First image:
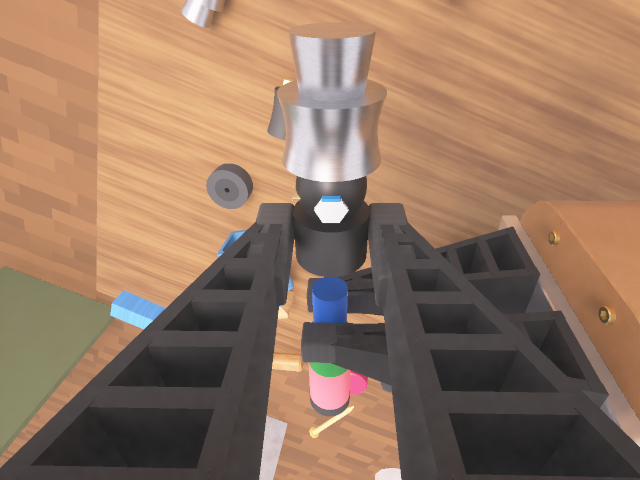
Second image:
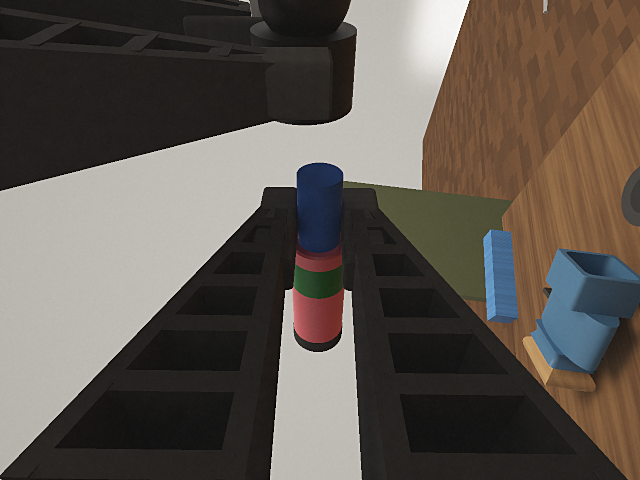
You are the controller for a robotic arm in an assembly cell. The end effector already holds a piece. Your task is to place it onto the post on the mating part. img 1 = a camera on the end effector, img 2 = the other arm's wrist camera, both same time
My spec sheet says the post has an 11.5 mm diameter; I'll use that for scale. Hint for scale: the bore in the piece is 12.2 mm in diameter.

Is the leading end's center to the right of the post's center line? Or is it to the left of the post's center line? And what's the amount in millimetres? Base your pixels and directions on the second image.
left, 3.5 mm
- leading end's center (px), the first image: (331, 254)
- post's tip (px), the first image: (330, 288)
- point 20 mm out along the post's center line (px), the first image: (330, 238)
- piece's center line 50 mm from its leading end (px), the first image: (331, 72)
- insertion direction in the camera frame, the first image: [0.01, 0.80, 0.60]
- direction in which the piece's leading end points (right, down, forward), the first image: [0.01, 0.80, 0.60]
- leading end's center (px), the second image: (304, 105)
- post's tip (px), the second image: (319, 174)
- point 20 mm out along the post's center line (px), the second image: (321, 92)
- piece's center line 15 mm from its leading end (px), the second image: (303, 29)
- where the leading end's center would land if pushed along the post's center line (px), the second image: (305, 174)
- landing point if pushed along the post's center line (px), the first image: (330, 296)
